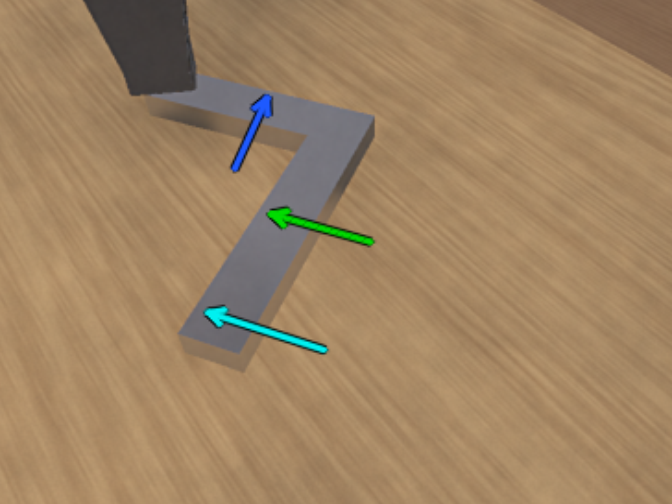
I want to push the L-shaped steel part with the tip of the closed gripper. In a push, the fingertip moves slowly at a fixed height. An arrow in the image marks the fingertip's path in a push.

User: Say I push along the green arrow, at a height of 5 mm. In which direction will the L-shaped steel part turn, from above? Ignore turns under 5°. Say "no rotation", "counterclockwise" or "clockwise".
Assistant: clockwise
